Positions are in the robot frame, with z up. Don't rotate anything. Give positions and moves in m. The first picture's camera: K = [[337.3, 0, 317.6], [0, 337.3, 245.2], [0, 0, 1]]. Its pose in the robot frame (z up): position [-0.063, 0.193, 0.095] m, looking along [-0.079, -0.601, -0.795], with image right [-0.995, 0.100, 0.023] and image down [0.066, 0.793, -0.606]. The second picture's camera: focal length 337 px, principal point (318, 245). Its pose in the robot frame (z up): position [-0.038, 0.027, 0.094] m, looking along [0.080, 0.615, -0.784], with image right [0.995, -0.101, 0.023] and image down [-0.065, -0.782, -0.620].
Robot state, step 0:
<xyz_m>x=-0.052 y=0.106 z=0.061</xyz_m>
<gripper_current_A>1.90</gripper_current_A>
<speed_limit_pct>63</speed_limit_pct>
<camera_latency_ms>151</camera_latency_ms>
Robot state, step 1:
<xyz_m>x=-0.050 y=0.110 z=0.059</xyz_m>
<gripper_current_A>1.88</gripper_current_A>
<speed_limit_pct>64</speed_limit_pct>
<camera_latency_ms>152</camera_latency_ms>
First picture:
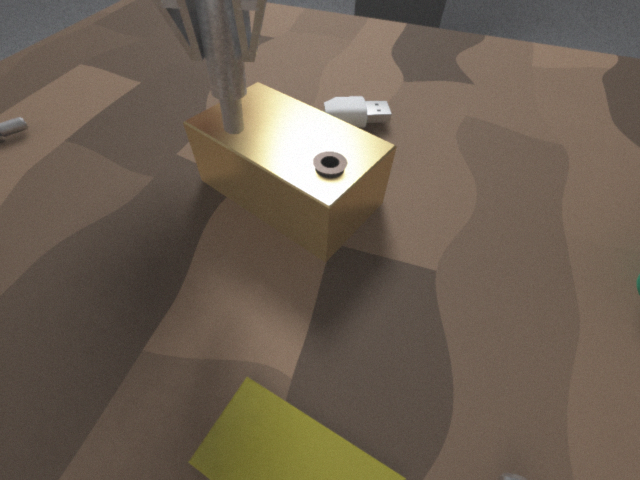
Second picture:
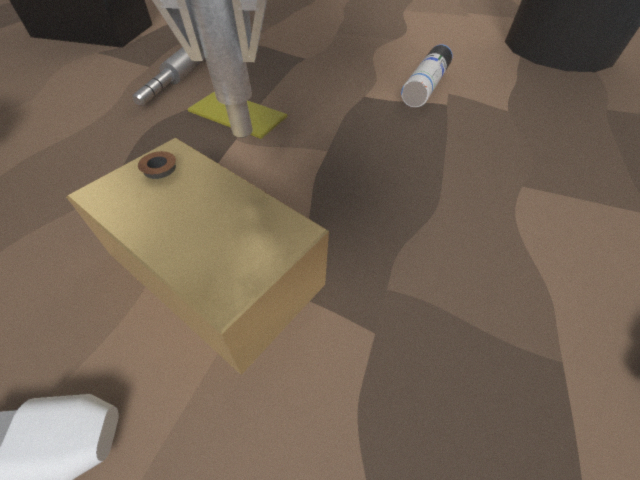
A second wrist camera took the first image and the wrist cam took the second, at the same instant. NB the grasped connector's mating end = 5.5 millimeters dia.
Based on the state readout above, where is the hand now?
x=-0.050 y=0.110 z=0.059
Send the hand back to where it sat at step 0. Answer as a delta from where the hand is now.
x=-0.002 y=-0.004 z=0.002
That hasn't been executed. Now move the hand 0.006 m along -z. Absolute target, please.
x=-0.050 y=0.110 z=0.053
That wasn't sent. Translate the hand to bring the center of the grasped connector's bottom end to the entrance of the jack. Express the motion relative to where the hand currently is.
x=-0.027 y=0.003 z=-0.010
